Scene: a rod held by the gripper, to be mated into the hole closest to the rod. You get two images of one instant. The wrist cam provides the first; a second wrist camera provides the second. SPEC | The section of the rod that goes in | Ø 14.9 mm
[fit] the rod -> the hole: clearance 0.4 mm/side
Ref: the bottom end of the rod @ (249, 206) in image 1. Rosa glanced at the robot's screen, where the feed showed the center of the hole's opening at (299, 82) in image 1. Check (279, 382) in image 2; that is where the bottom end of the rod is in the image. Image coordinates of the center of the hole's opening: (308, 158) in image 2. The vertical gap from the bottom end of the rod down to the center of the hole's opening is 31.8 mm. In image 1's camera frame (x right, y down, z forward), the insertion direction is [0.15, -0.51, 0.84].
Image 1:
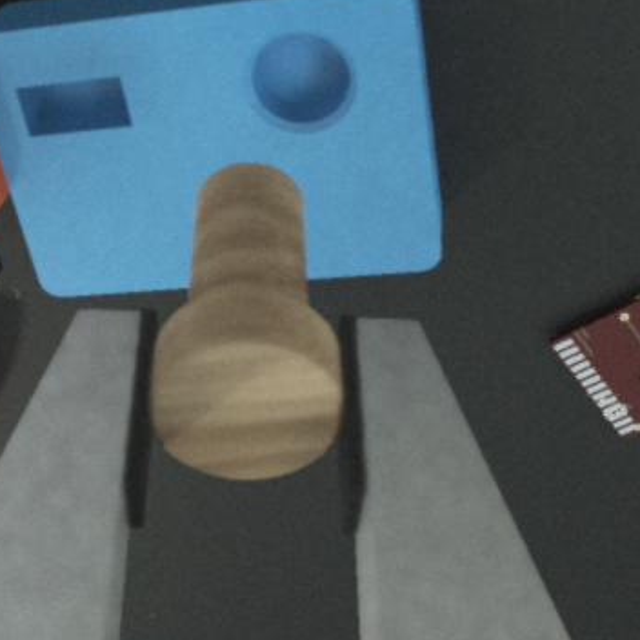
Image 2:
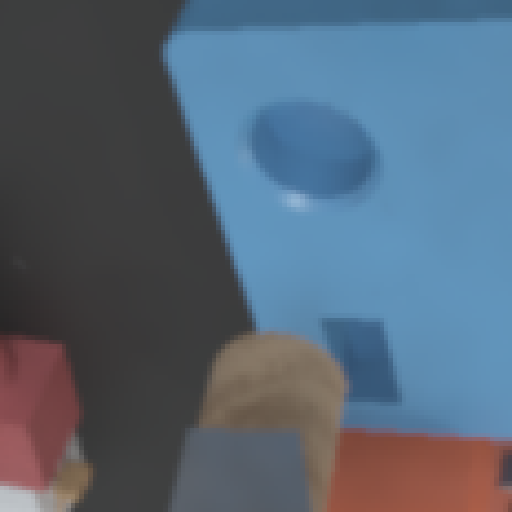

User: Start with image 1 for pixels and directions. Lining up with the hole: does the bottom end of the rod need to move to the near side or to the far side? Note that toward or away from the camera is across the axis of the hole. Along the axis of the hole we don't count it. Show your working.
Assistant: Image 1: tip at (249, 206), hole at (299, 82)
Image 2: tip at (279, 382), hole at (308, 158)
Let g be the gap along the axis, d the offset away from image 1's camera, and s the offset to the right in image 1
s ≈ -2.4 mm
In image 1 it looks 18.0 mm out along the axis: 0.42 g + 0.91 d + 0.01 s = 18.0
In image 2 it looks 23.9 mm out along the axis: 0.7 g - 0.04 d - 0.71 s = 23.9
Solving: g = 32.0 mm, d = 5.0 mm
Answer: near side
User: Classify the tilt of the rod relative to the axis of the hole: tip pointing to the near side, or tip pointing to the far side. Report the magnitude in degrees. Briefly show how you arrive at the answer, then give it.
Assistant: Tip at (249, 206)
30 mm back along its center line: (246, 361)
If it were straight, that would be at (212, 338)
The difference has a component of 15.5 px to the far side
At about 6.81 px/mm, that's 15.5 / 6.81 = 2.3 mm
Its rear end leans asin(2.3 / 30) = 4° that way, so its tip points to the near side
Answer: near side, 4°
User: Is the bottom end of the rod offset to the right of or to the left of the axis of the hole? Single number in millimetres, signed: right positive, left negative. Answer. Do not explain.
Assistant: -2.4
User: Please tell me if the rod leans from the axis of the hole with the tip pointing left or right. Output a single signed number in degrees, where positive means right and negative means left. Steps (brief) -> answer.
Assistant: Tip at (249, 206)
30 mm back along its center line: (246, 361)
If it were straight, that would be at (212, 338)
The difference has a component of 39.0 px right
At about 8.66 px/mm, that's 39.0 / 8.66 = 4.5 mm
Its rear end leans asin(4.5 / 30) = 9° that way, so its tip points left
Answer: -9
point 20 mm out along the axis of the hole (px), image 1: (285, 139)
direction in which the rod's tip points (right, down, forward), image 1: [0.02, -0.61, 0.79]
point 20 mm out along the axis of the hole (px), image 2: (266, 276)
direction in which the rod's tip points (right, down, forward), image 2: [0.18, -0.71, 0.68]
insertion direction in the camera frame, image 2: [0.27, -0.78, 0.56]
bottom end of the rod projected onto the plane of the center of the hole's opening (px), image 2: (344, 184)
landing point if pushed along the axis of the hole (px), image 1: (277, 106)
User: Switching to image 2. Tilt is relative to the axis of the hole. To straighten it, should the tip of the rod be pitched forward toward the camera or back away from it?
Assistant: The tip should be pitched forward toward the camera.
